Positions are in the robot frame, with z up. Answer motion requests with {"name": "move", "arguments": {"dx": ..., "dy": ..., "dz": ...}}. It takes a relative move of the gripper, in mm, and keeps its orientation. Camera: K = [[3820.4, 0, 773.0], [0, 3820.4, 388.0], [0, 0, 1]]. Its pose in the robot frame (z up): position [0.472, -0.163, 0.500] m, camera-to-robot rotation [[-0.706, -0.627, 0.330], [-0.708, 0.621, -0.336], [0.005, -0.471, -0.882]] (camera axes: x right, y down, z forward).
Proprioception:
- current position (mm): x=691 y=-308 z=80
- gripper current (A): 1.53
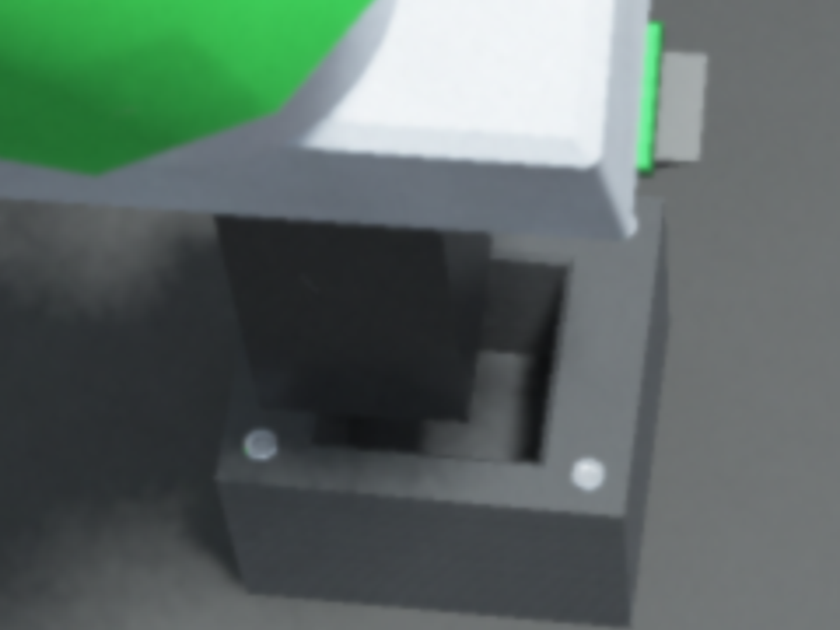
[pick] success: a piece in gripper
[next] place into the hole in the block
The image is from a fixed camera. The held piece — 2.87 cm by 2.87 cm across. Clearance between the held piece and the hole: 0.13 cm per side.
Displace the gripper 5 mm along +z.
{"name": "move", "arguments": {"dx": 0, "dy": 0, "dz": 5}}
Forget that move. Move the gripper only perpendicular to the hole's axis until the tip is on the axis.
{"name": "move", "arguments": {"dx": -8, "dy": -4, "dz": 0}}
